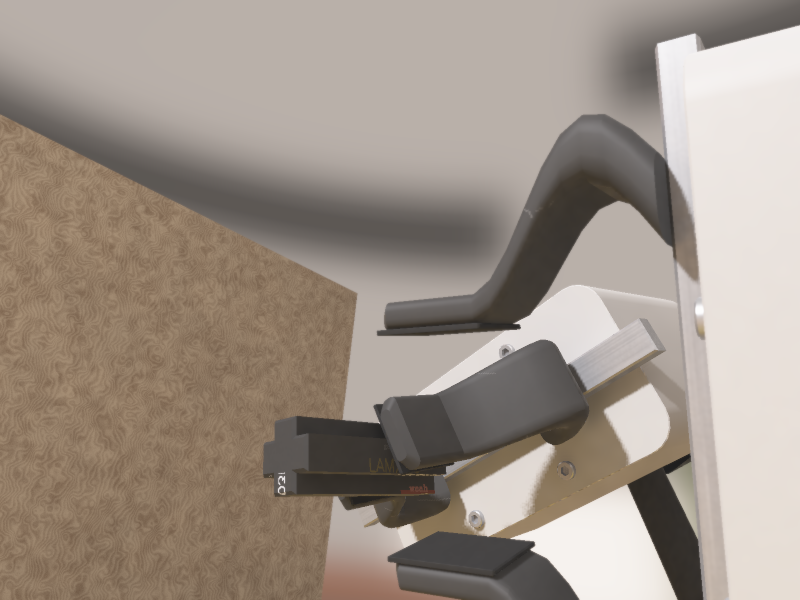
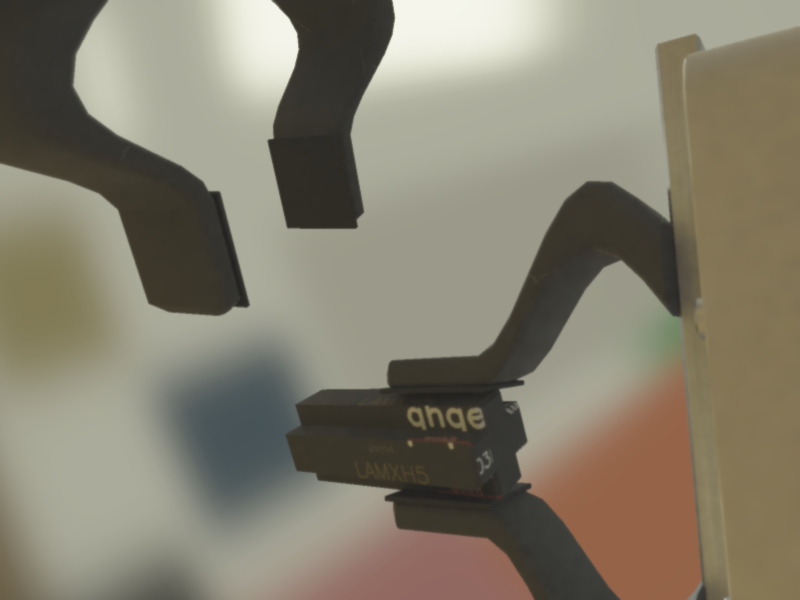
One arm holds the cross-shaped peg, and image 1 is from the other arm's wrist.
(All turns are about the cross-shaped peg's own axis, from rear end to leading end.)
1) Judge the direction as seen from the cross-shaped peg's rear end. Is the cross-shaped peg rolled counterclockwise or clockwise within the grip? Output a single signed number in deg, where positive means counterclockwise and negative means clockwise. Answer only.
19
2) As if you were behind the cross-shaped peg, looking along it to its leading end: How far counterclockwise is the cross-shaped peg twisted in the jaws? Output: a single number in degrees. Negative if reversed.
19
